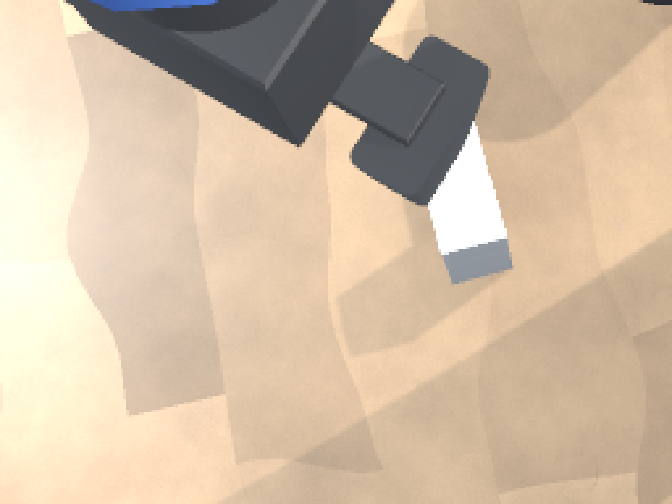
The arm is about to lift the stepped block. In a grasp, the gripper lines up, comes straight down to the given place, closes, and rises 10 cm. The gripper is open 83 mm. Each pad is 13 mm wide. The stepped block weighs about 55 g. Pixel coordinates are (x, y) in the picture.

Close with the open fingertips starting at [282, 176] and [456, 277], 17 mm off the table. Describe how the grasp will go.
A finger hits the stepped block on the way in.
